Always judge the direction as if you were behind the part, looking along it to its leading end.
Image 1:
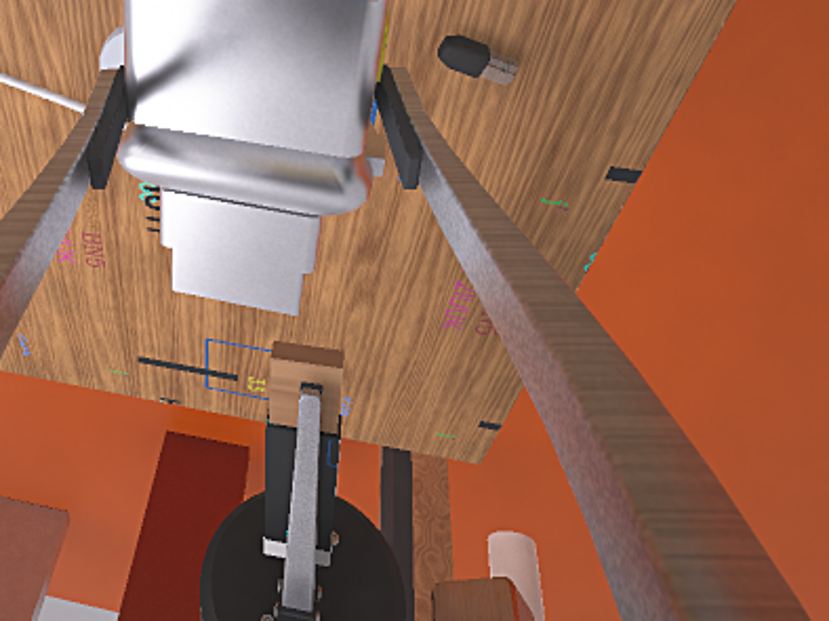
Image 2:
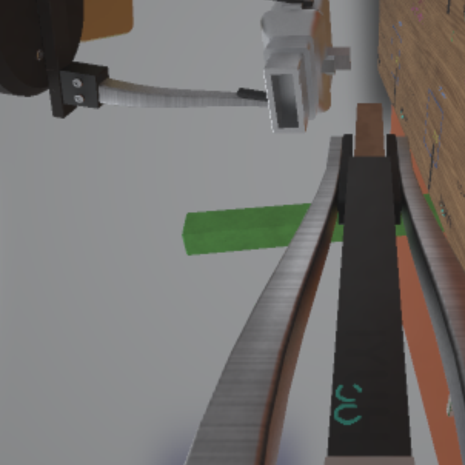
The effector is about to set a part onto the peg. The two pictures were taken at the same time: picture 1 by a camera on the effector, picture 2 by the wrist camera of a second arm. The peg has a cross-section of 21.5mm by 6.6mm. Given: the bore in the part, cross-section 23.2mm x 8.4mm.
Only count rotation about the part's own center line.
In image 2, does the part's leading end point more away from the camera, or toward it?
toward

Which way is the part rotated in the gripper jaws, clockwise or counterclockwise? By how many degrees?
clockwise, 12°

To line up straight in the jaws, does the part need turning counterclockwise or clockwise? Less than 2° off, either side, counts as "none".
counterclockwise
